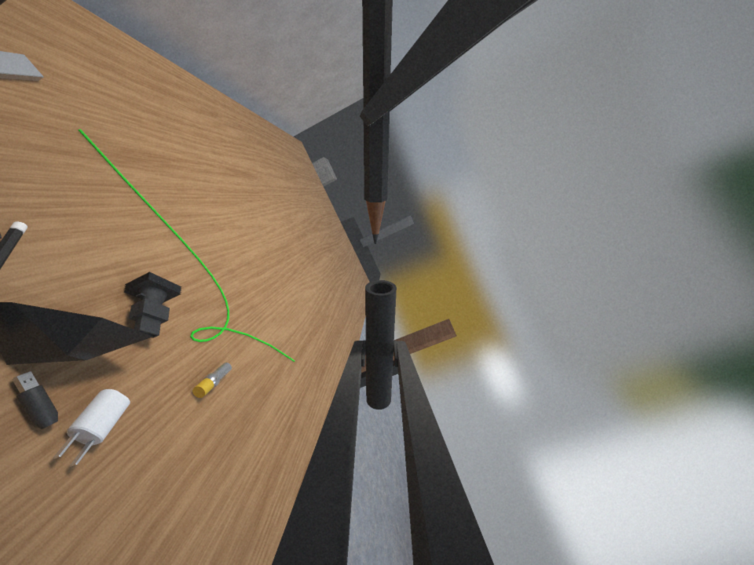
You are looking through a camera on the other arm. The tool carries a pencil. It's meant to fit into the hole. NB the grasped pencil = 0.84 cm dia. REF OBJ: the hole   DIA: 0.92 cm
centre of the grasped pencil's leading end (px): (375, 243)
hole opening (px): (380, 287)
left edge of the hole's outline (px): (369, 287)
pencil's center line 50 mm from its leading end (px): (376, 91)
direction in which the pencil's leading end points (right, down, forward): [-0.01, 0.88, 0.47]
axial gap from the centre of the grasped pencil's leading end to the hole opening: 19.6 mm
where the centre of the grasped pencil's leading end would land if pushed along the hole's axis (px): (375, 287)
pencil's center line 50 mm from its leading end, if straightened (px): (376, 91)
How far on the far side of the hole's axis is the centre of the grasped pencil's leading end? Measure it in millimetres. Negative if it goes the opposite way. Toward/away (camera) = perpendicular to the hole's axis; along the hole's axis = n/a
-0.1
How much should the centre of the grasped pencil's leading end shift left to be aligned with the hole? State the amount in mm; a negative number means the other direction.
-2.5
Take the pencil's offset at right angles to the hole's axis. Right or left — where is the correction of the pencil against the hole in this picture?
Right
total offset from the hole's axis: 2.5 mm
